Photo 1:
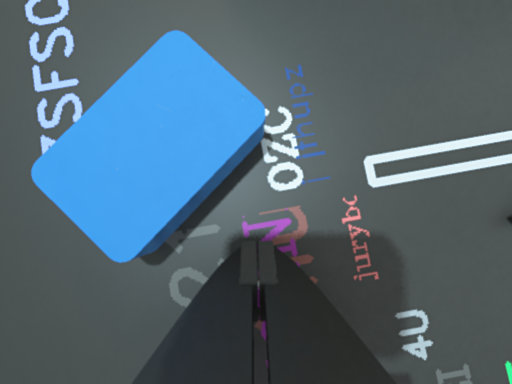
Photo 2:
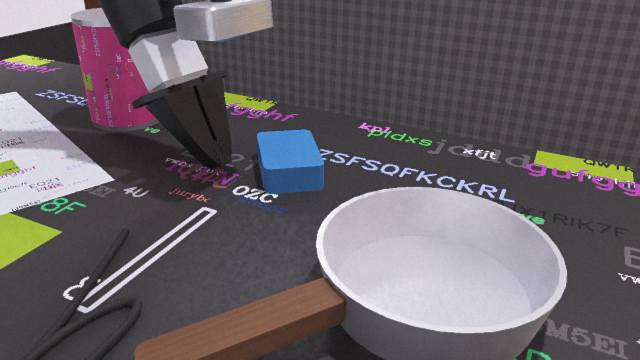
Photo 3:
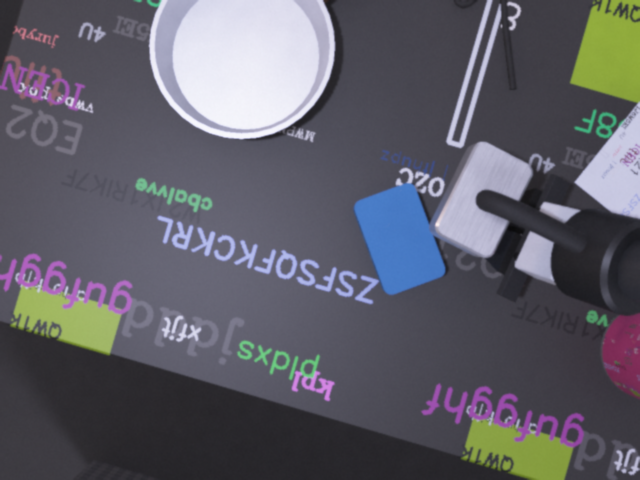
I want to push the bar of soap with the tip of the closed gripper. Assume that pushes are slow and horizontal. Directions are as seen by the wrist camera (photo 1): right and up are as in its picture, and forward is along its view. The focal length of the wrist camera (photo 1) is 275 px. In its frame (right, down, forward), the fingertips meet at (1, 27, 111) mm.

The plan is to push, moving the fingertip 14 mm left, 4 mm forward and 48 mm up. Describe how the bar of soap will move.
It slides, and turns counterclockwise by about 20° (seen from above).
